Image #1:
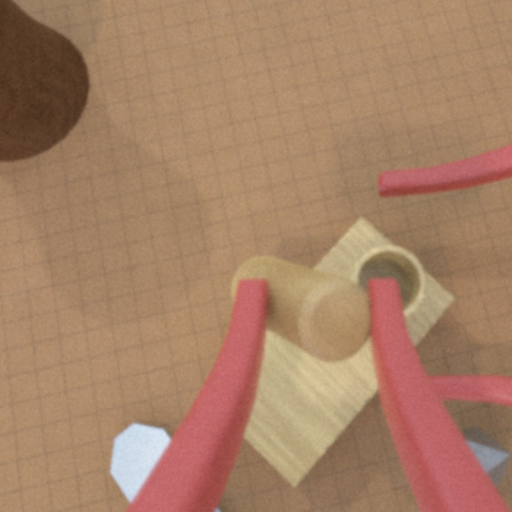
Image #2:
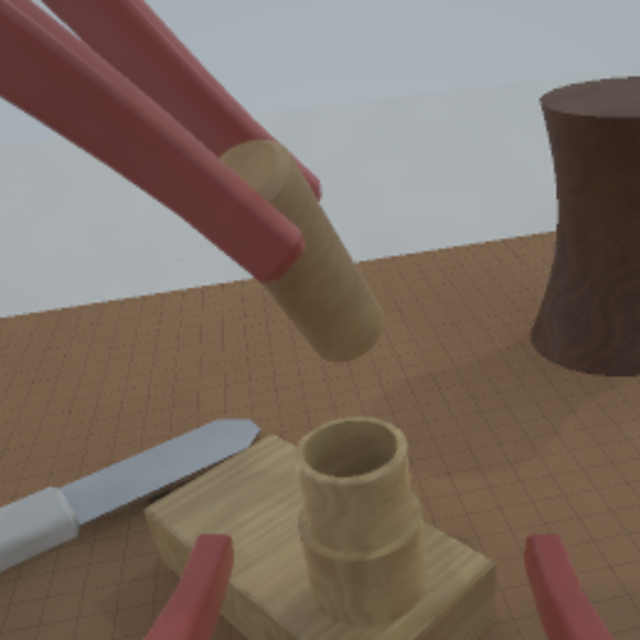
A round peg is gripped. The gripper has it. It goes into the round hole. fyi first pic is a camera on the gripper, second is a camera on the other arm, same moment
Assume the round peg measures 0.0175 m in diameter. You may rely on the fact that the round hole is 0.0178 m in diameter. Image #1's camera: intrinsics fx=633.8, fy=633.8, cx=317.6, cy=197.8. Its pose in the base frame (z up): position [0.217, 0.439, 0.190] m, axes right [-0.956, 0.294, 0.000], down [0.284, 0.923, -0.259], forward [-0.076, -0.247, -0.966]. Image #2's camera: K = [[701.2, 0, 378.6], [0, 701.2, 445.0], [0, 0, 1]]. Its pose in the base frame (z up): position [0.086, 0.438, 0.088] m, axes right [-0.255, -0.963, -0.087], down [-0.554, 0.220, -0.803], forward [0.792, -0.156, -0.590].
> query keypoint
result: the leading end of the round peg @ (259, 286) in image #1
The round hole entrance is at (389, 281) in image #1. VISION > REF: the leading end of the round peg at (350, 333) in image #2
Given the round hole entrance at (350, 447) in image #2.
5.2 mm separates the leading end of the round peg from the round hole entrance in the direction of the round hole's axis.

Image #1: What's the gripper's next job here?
Tilt the round peg's upper end 25.4° left and 14.9° toward the top of the picture, pivoting on its leading end. Move the round peg 0.0359 m right and 0.0020 m toward the top of the picture. Then slide it straight in.
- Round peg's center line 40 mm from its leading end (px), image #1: (323, 314)
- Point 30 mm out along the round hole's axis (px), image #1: (402, 265)
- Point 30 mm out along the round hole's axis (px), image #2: (329, 298)
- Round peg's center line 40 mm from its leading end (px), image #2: (263, 206)
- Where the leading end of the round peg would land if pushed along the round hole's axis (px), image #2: (353, 353)
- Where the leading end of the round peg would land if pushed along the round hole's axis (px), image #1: (261, 289)
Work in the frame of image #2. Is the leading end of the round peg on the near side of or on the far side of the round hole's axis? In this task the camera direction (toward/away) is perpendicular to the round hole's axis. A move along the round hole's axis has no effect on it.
Far side
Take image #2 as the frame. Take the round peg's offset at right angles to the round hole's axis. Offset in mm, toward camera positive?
-35.8 mm
